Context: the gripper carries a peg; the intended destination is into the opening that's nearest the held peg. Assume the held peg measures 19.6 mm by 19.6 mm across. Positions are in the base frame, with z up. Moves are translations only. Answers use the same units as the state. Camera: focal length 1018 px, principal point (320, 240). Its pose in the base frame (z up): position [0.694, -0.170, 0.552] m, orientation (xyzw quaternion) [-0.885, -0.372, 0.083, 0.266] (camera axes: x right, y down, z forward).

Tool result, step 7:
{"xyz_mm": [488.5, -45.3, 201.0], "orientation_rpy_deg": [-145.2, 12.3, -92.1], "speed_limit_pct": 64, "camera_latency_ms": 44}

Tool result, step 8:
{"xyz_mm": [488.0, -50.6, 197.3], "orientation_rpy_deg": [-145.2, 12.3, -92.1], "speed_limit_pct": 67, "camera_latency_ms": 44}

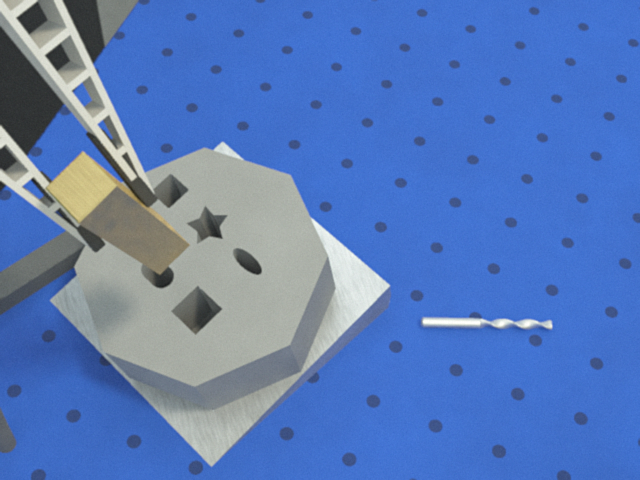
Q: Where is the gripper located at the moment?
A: [488.0, -50.6, 197.3]

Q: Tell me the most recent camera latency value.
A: 44 ms

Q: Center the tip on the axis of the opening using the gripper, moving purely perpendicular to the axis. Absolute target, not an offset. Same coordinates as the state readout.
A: [488.3, -52.7, 196.9]
